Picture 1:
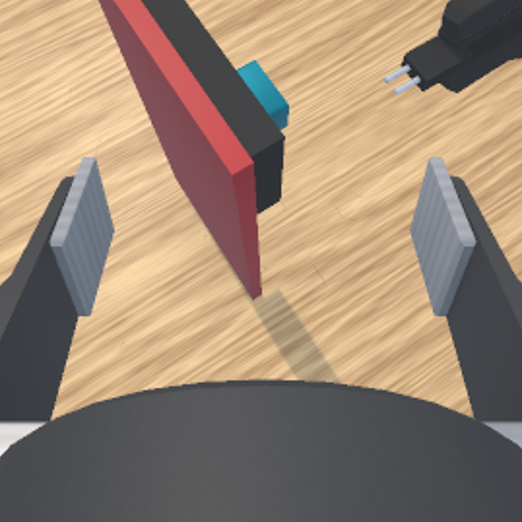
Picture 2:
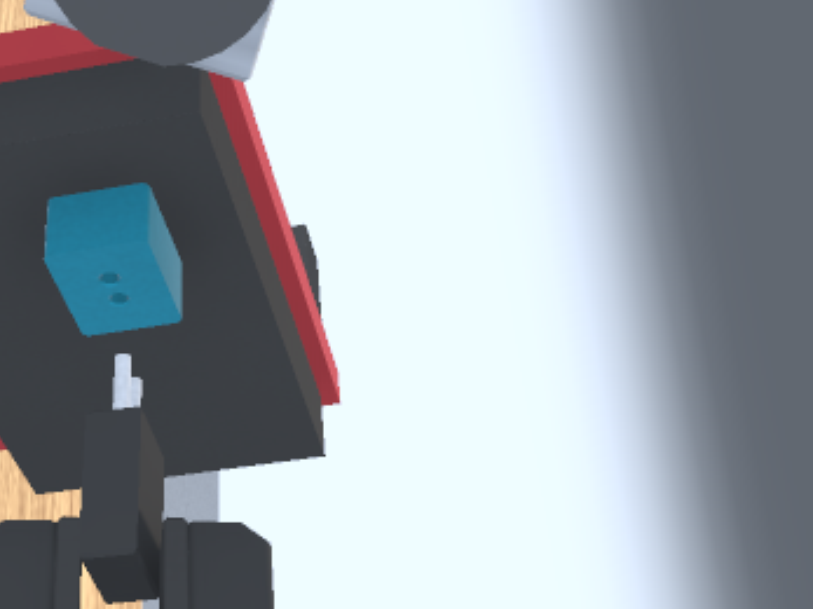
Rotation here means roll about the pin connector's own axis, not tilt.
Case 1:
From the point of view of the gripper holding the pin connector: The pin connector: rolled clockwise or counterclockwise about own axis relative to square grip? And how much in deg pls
counterclockwise, 15 degrees
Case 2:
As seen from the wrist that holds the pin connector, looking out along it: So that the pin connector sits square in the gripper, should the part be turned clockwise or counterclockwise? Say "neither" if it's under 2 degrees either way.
clockwise
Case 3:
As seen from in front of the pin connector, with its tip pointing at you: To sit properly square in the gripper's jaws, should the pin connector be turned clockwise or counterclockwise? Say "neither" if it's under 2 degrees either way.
counterclockwise
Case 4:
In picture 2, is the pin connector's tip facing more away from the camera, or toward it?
away
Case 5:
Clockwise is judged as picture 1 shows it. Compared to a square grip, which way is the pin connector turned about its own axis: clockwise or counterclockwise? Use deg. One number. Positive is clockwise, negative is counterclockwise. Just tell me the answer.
15
